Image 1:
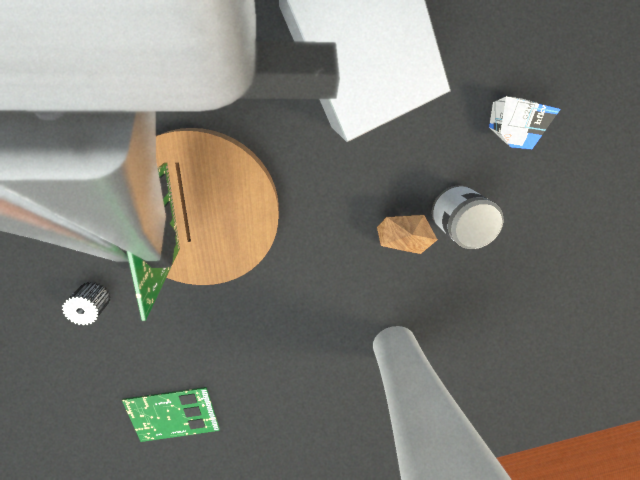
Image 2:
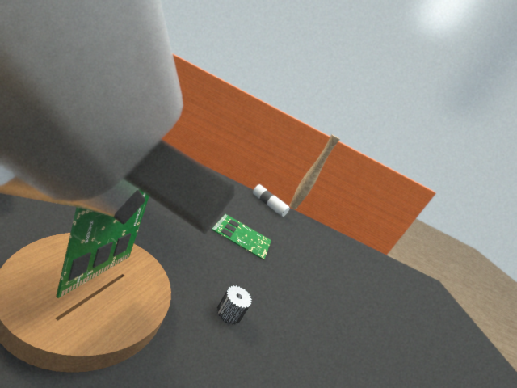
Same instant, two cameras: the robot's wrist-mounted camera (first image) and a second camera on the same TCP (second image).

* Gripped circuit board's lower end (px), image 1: (172, 207)
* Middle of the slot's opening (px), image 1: (183, 203)
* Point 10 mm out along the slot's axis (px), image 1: (178, 209)
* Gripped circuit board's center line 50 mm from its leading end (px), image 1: (145, 247)
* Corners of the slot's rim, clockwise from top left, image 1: (174, 162), (178, 162), (191, 241), (187, 241)
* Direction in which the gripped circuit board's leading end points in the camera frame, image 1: [-0.13, -0.40, 0.91]
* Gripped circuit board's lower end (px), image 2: (97, 274)
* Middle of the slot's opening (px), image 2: (94, 294)
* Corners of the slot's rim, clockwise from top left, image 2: (54, 318), (122, 273), (124, 275), (57, 320)
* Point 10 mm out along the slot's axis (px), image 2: (98, 282)
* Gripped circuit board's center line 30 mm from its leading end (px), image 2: (109, 230)
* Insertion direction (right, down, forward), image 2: [-0.44, 0.83, 0.34]
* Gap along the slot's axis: 19 mm
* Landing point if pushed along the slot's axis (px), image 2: (88, 298)
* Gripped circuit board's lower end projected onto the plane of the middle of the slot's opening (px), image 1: (181, 196)
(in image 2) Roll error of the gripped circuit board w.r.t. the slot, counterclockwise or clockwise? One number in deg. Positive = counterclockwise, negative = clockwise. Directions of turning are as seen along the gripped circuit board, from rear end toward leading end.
-1.0
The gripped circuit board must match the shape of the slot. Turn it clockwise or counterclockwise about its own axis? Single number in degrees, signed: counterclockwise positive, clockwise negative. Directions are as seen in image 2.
1.0
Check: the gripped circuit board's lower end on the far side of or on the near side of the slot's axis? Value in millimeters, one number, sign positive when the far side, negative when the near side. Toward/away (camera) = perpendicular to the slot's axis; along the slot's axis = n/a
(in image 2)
-4
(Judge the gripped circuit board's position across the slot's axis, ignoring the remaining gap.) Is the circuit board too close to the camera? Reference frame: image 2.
Yes.
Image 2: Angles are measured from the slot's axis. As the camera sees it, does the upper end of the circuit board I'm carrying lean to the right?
No
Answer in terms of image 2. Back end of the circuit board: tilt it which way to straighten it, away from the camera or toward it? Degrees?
Toward the camera, 1.5°
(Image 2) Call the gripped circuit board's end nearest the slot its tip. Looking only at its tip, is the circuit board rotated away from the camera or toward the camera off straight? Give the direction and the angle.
Toward the camera, 1.5°
